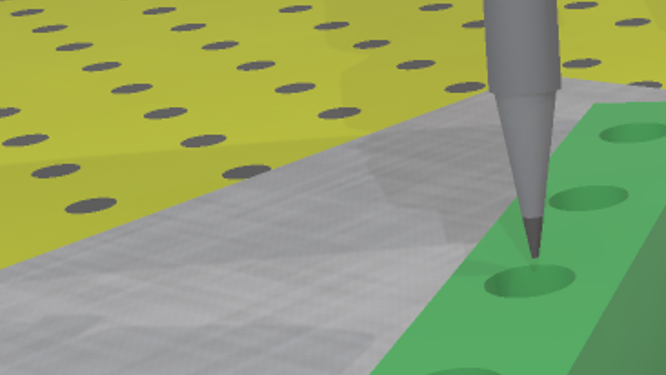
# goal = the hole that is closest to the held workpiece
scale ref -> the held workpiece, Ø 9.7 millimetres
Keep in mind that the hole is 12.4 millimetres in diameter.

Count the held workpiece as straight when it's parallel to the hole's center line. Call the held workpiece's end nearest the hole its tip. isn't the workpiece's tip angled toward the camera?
yes
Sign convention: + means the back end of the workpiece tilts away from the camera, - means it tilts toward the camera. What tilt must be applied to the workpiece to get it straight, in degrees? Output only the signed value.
-8
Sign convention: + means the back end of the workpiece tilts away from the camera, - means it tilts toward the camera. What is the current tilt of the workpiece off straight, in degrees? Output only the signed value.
+8
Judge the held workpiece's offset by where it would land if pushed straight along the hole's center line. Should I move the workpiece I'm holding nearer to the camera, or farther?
I should move it nearer.
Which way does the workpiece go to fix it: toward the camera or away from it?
Toward the camera, 3.0 mm.
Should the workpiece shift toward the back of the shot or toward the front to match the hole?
Toward the front
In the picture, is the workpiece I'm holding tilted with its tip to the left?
Yes
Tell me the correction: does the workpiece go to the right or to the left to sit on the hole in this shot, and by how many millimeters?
To the left, 1.1 millimeters
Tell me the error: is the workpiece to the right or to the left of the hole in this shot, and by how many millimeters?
To the right, 1.1 millimeters
